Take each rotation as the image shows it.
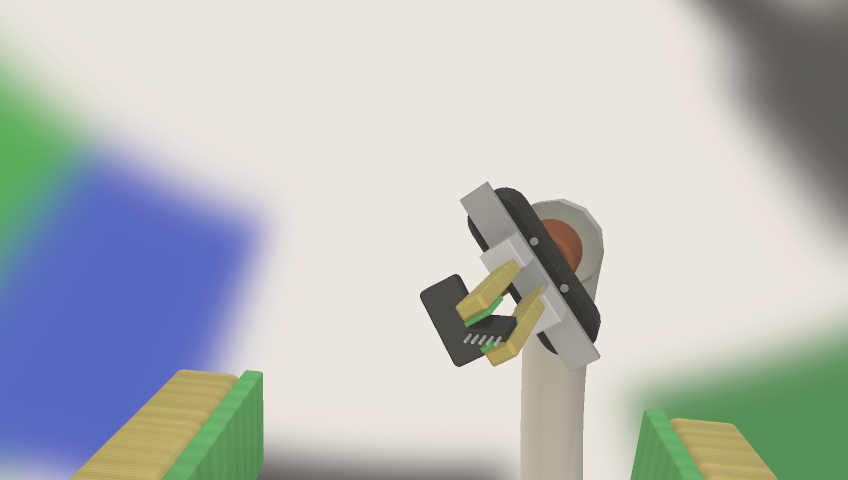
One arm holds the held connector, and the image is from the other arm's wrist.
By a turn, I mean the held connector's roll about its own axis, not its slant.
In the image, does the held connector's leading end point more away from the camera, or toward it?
toward

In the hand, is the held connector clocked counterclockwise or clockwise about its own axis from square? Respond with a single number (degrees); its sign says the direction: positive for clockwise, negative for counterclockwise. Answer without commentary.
31

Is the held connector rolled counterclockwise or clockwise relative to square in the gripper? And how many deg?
clockwise, 31 degrees
